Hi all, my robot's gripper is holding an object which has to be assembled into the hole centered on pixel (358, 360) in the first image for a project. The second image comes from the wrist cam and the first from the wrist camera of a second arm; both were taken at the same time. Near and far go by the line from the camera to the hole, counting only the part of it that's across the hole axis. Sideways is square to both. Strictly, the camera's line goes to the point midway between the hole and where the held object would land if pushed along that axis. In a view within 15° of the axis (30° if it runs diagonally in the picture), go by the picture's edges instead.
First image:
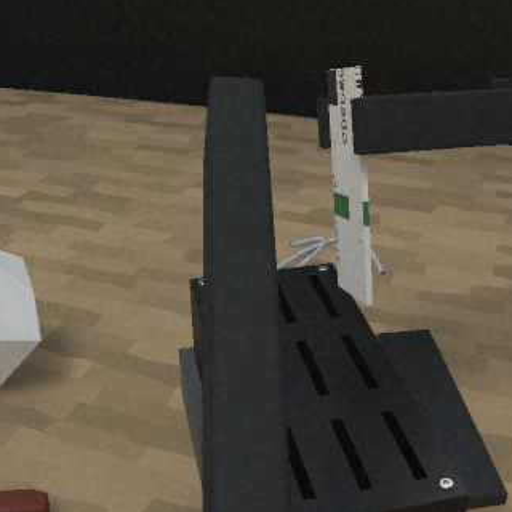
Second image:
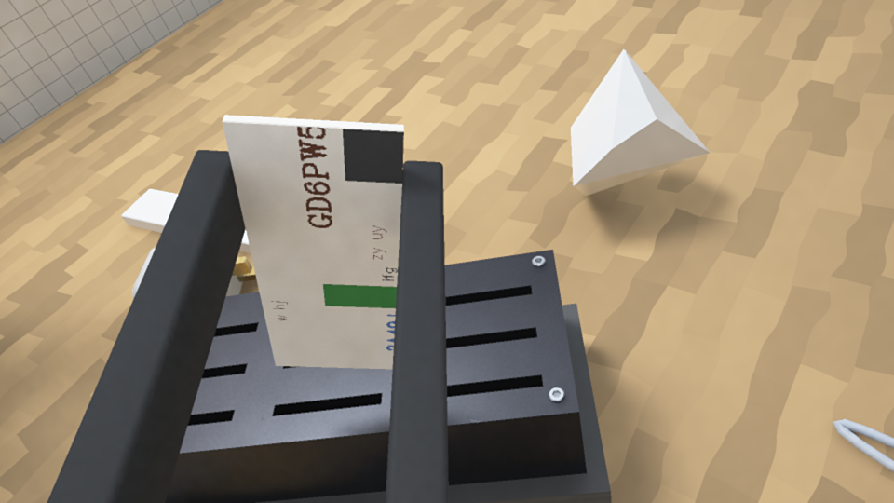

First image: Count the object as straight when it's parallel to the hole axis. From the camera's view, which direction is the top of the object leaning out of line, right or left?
Left
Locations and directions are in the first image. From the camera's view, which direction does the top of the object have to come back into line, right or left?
Right
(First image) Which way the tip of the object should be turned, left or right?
It should be turned to the left.
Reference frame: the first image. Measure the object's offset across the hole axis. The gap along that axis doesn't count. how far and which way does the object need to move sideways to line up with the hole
2.5 mm right
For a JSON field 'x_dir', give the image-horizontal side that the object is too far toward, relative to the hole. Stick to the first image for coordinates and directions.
left
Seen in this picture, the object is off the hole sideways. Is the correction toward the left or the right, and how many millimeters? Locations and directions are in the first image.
Toward the right, 2.5 mm
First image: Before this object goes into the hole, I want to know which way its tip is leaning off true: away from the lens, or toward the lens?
Toward the lens
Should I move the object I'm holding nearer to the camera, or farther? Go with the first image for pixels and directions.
I should move it nearer.
